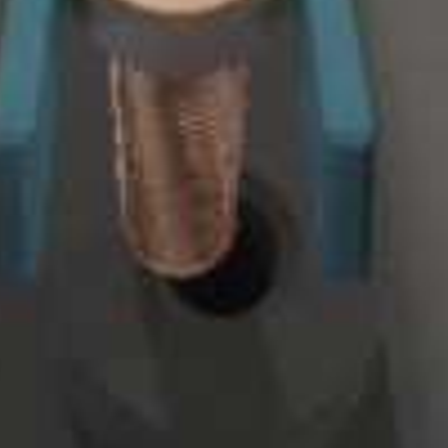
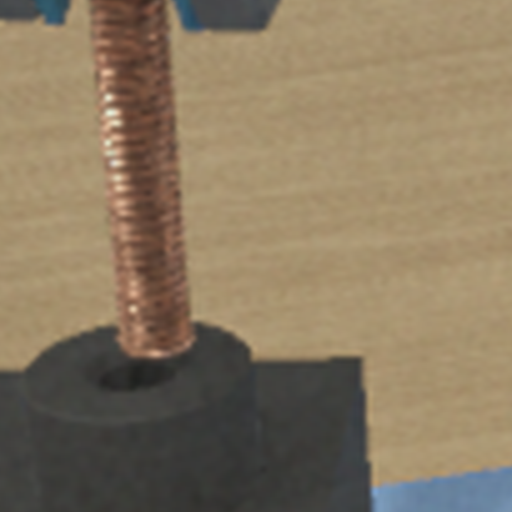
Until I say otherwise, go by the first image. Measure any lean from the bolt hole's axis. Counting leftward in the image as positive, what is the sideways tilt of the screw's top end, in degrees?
2°

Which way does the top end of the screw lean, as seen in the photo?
Left

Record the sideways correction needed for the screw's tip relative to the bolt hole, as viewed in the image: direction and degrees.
Left, 2°

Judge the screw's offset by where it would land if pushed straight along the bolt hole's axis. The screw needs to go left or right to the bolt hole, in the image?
Right

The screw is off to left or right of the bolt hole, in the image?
Left

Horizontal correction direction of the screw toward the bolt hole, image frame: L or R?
R
